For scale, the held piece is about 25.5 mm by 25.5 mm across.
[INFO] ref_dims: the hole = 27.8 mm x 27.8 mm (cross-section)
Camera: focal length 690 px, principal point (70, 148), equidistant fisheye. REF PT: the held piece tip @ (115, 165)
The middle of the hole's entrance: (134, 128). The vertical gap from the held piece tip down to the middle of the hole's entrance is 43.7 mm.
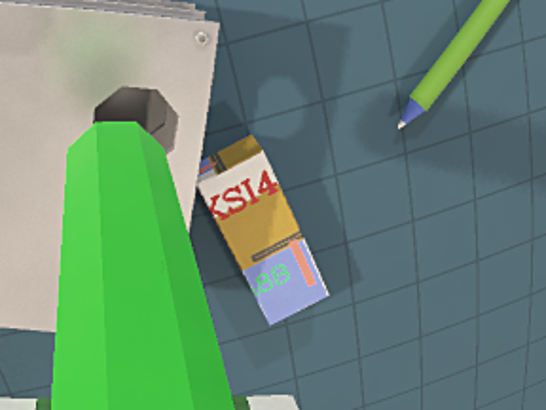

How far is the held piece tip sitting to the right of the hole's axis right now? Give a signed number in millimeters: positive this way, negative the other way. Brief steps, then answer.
Tip at (115, 165), hole at (134, 128)
Gap along the axis ≈ 43.7 mm
Pushed straight in, it lands at (109, 119)
Its miss has a component of 23.3 px to the left
Scale that way ≈ 3.05 px/mm
Offset = 23.3 / 3.05 = 7.6 mm
=> -7.6

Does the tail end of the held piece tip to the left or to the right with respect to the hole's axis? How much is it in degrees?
left, 1°

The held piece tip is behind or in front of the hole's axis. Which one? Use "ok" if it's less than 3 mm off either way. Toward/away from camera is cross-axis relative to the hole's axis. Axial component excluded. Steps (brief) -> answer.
Tip at (115, 165), hole at (134, 128)
Gap along the axis ≈ 43.7 mm
Pushed straight in, it lands at (109, 119)
Its miss has a component of 13.5 px toward the viewer
Scale that way ≈ 2.93 px/mm
Offset = 13.5 / 2.93 = 4.6 mm
=> in front

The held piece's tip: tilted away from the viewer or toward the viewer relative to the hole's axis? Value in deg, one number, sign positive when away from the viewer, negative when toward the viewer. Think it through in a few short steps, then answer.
Tip at (115, 165)
50 mm back along its center line: (125, 263)
If it were straight, that would be at (125, 252)
The difference has a component of 11.0 px away from the viewer
At about 4.41 px/mm, that's 11.0 / 4.41 = 2.5 mm
Its tail end leans asin(2.5 / 50) = 3° that way, so its tip points toward the viewer
=> -3

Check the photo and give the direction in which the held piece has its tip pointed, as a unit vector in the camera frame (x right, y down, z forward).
[0.02, -0.37, 0.93]

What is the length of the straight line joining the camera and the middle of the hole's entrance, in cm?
22.7 cm
